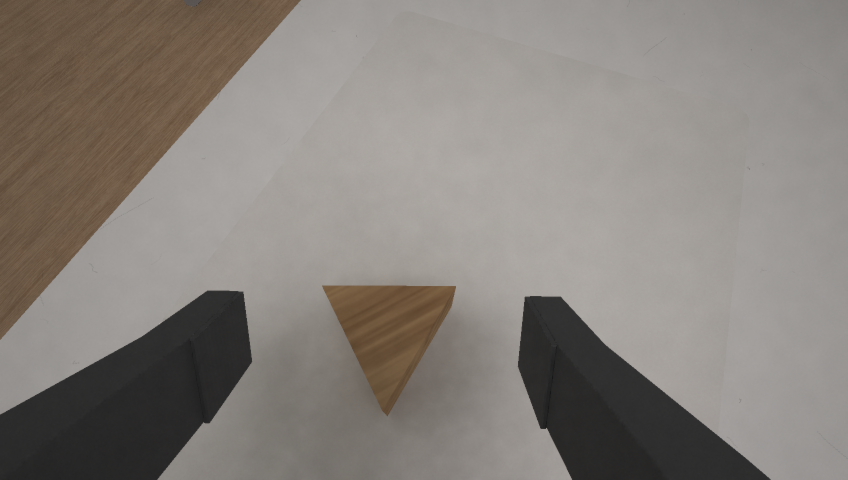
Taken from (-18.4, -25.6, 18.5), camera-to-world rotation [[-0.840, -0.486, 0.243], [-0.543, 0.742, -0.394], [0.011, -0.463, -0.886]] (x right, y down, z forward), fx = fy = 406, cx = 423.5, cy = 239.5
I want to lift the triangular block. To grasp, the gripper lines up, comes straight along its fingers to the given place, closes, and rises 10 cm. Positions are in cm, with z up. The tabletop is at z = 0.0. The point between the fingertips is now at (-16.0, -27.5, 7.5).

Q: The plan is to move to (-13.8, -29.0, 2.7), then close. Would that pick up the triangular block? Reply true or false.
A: false

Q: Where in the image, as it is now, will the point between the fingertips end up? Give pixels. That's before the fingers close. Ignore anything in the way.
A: (371, 301)
